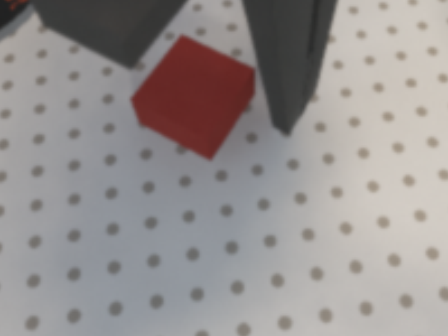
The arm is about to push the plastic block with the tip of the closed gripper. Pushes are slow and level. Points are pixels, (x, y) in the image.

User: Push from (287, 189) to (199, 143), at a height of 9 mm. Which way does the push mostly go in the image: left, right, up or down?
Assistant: left

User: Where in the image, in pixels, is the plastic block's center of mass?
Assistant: (195, 96)

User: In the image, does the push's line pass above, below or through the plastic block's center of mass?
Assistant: Below it

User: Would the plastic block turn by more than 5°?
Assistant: Yes.
